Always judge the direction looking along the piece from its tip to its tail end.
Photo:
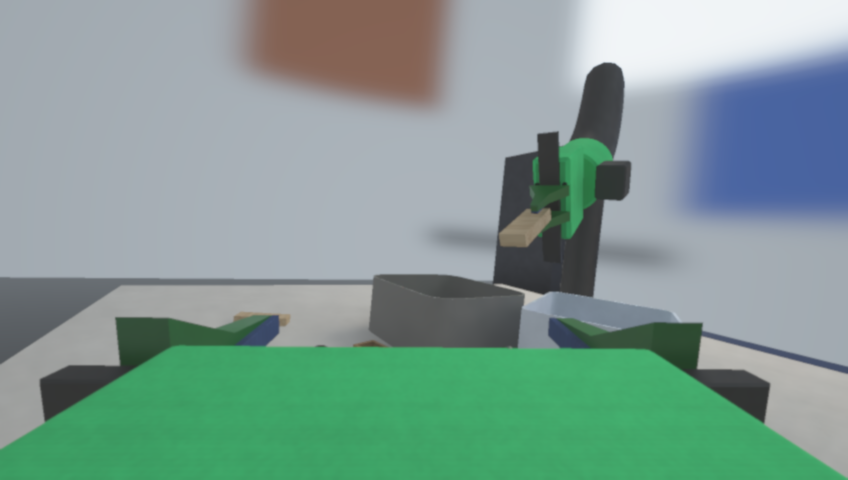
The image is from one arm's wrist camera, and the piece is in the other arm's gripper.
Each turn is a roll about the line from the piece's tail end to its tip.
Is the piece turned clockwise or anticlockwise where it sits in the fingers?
anticlockwise
